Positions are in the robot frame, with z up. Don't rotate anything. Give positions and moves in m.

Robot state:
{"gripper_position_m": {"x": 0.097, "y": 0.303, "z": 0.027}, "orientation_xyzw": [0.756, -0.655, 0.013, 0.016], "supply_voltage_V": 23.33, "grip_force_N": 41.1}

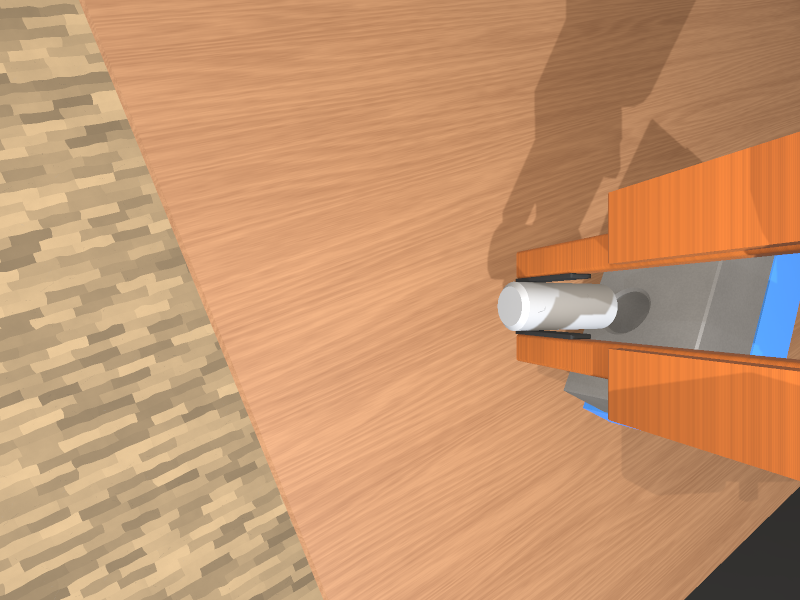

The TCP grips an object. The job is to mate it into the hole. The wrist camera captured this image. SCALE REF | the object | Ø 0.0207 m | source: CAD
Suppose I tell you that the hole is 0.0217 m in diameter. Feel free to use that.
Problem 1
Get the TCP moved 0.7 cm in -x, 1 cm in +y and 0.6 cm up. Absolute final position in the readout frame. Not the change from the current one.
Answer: {"x": 0.090, "y": 0.313, "z": 0.033}
